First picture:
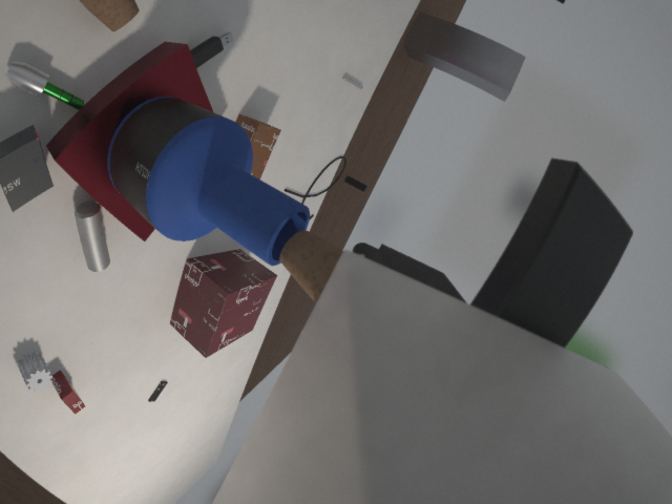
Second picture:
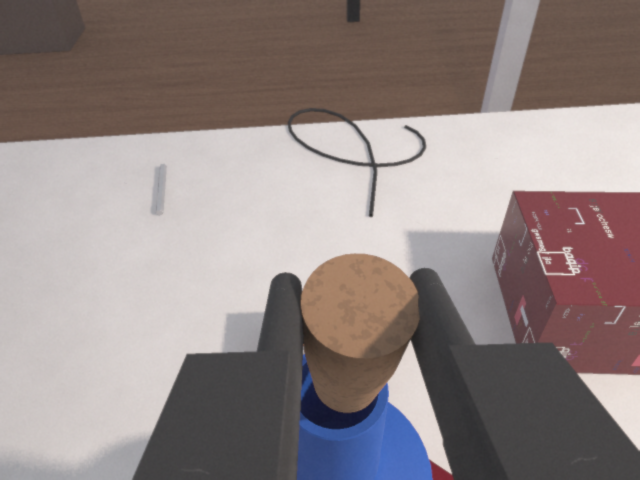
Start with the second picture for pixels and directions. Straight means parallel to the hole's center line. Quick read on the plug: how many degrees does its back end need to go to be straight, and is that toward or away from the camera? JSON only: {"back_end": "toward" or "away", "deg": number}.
{"back_end": "away", "deg": 10}
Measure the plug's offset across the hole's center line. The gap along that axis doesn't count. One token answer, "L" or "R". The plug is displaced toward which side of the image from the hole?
R
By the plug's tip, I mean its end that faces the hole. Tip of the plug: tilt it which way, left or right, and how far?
3° to the right
